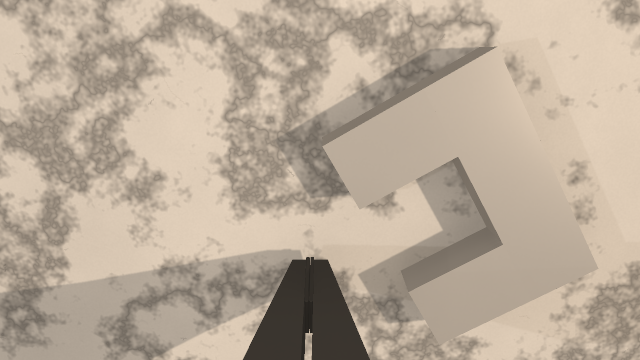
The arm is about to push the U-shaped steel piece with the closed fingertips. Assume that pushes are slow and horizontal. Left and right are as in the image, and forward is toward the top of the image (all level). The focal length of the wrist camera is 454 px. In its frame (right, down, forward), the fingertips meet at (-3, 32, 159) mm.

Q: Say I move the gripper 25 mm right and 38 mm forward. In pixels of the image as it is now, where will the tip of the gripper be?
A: (387, 167)

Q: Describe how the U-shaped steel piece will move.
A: It slides, and turns clockwise by about 20° (seen from above).
